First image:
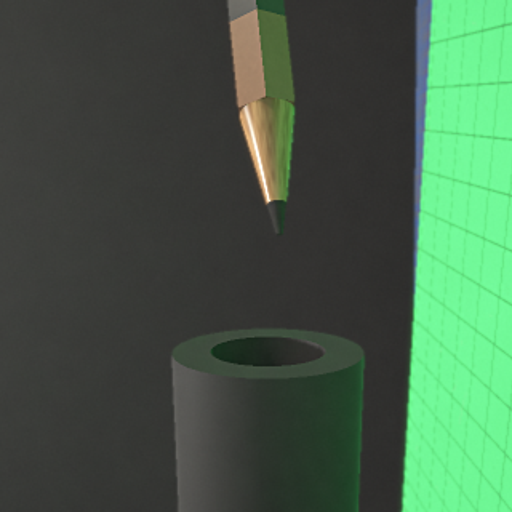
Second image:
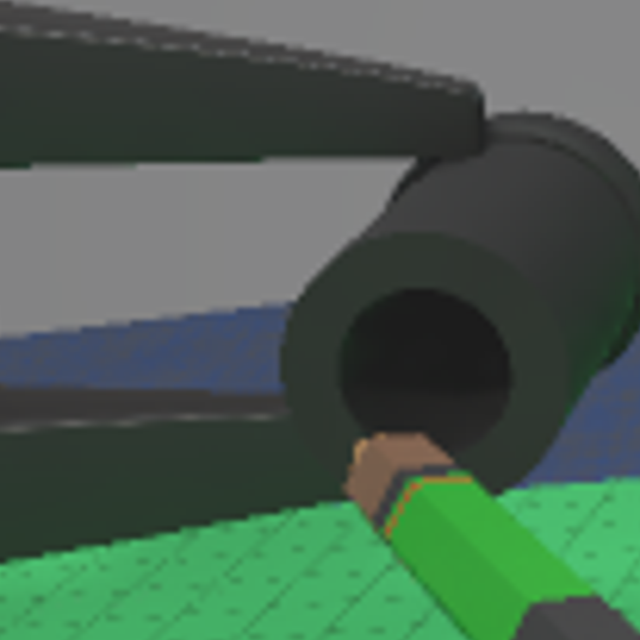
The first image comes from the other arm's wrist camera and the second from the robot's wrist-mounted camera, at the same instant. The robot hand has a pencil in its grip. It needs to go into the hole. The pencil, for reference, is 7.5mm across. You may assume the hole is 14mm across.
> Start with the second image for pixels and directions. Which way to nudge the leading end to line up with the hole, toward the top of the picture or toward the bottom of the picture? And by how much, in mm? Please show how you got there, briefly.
Leading end at x=359, y=443, hole at x=424, y=373
Gap along the axis ≈ 14.1 mm
Pushed straight in, it lands at x=404, y=390
Its miss has a component of 16.7 px toward the bottom of the picture
Scale that way ≈ 12.12 px/mm
Offset = 16.7 / 12.12 = 1.4 mm
Final answer: Up, 1.4 mm
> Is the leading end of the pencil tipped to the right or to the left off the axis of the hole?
Left
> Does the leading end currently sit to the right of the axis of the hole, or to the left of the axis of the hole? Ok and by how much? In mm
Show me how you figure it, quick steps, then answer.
Leading end at x=359, y=443, hole at x=424, y=373
Gap along the axis ≈ 14.1 mm
Pushed straight in, it lands at x=404, y=390
Its miss has a component of 21.4 px to the left
Scale that way ≈ 12.45 px/mm
Offset = 21.4 / 12.45 = 1.7 mm
Final answer: Left, 1.7 mm
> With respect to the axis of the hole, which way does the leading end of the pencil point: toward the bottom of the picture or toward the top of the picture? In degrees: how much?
Down, 5°
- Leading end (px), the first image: x=279, y=234
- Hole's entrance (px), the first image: x=267, y=350
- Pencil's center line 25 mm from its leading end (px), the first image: x=258, y=31
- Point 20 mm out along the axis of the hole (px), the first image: x=267, y=180
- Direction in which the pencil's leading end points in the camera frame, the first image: [0.10, 0.99, -0.13]
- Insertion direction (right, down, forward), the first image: [0.00, 0.96, 0.29]
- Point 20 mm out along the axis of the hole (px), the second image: x=362, y=450
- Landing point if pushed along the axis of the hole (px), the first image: x=279, y=354
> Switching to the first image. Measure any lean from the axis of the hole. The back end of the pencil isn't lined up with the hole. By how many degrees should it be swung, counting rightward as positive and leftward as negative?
+6°
